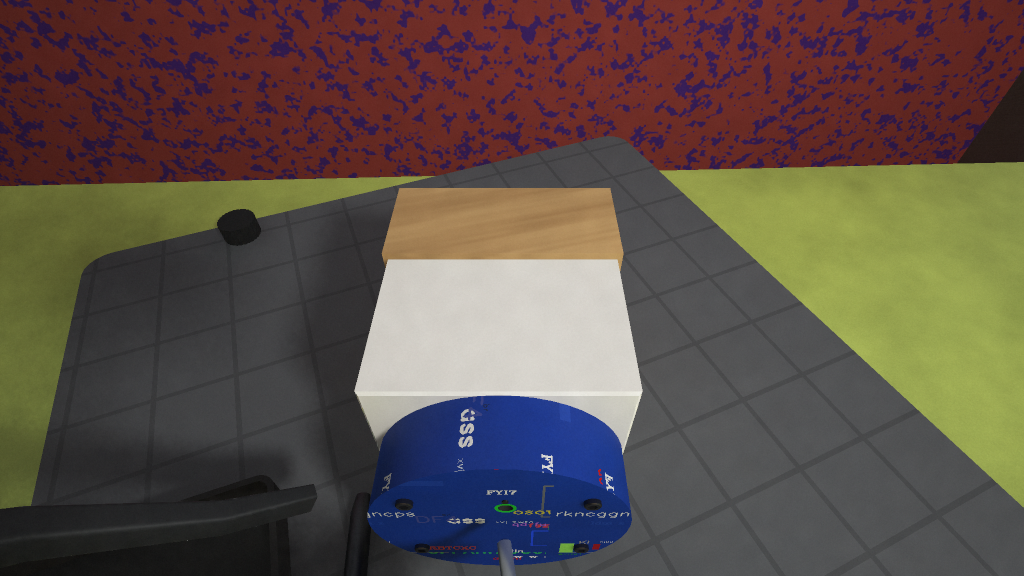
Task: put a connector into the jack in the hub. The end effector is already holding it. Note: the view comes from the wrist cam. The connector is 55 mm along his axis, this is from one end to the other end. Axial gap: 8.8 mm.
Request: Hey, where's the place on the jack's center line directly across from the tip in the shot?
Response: [504, 540]

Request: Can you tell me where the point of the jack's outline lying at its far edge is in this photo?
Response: [505, 511]

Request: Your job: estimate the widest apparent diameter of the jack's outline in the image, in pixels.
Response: 15

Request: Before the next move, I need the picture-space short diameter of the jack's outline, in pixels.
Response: 6

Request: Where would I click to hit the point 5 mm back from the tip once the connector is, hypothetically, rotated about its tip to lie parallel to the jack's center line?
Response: [503, 560]

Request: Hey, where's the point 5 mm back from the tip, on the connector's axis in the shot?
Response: [506, 559]

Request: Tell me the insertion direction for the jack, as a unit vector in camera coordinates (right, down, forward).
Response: [0.00, -0.72, 0.69]

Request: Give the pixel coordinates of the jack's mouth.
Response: [505, 508]

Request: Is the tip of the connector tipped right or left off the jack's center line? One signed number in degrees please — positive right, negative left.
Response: -9

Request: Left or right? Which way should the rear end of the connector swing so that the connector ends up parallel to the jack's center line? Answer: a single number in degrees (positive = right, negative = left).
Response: -9

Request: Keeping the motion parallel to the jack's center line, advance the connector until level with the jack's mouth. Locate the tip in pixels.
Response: [504, 508]

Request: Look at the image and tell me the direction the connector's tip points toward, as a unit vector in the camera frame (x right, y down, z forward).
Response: [-0.16, -0.61, 0.78]

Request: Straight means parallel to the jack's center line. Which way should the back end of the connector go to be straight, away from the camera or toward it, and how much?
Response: Away from the camera, 8 degrees.

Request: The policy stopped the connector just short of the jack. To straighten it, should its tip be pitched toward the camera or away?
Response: Its tip should be pitched toward the camera.

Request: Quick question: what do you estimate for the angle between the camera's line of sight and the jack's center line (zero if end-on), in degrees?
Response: 69
